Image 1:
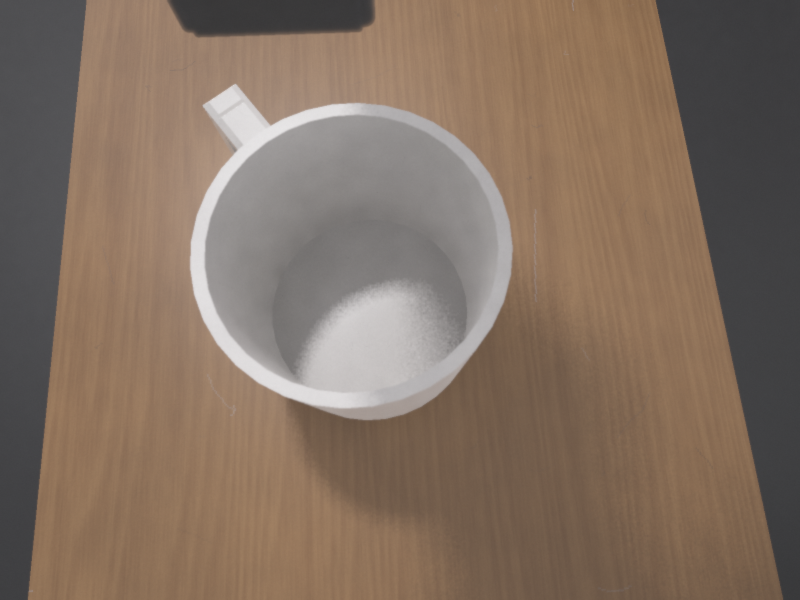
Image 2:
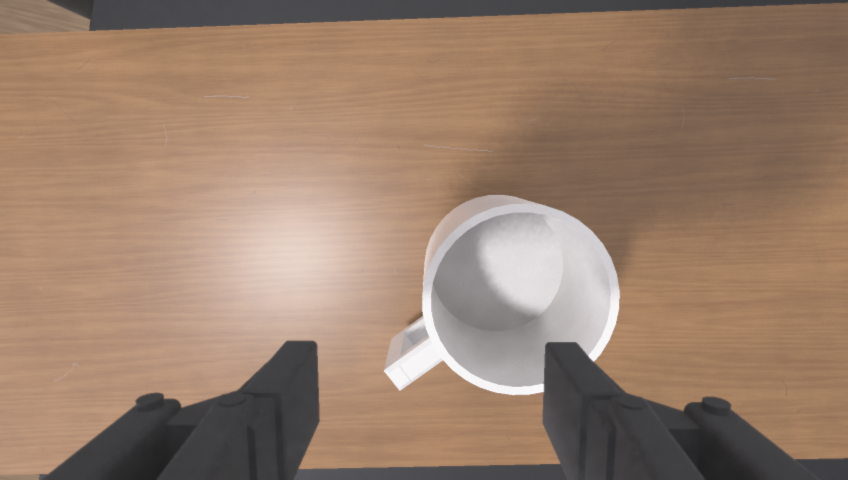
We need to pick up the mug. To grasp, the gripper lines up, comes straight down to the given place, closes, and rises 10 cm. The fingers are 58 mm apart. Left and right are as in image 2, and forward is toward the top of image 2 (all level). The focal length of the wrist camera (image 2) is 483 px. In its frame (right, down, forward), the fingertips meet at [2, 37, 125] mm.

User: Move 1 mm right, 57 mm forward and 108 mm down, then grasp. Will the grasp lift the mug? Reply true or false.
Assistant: false
